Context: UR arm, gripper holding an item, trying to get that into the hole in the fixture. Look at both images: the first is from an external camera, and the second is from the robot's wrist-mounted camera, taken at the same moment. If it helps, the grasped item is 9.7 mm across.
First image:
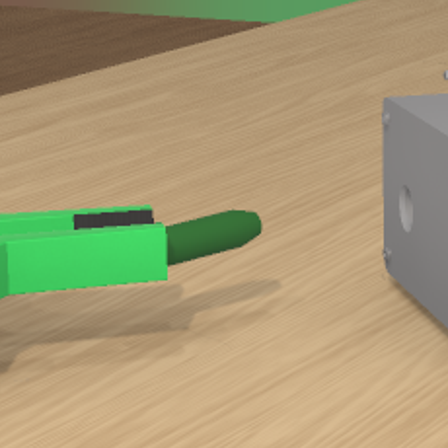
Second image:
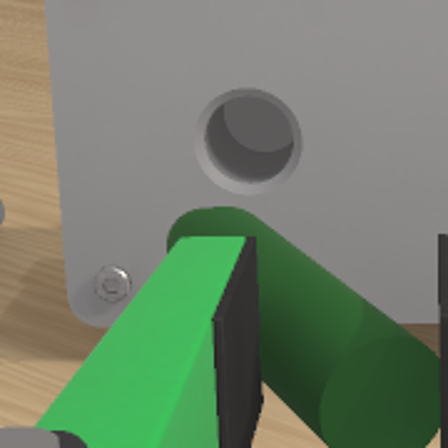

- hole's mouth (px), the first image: [406, 208]
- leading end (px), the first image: [254, 223]
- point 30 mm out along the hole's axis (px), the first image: [293, 216]
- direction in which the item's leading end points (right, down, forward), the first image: [0.77, -0.17, 0.61]
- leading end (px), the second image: [200, 242]
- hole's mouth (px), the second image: [248, 142]
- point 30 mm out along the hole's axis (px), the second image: [214, 204]
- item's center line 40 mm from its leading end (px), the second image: [378, 397]
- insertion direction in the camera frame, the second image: [0.00, -0.27, 0.96]
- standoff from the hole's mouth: 40.2 mm
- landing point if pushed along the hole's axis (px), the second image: [248, 150]
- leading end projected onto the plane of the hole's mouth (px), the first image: [406, 212]
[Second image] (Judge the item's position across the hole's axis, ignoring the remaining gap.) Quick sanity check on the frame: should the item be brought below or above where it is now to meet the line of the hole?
Above
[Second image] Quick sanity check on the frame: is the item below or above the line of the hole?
Below
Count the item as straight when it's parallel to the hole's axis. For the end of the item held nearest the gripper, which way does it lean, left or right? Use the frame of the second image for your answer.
right
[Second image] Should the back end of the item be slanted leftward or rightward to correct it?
It should be slanted leftward.
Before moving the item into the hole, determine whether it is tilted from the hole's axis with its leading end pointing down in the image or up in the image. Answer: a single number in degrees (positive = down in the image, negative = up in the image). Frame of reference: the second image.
-1.9
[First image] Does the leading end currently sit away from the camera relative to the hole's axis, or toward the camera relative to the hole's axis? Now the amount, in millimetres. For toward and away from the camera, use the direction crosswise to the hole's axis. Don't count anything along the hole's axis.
away, 0.2 mm
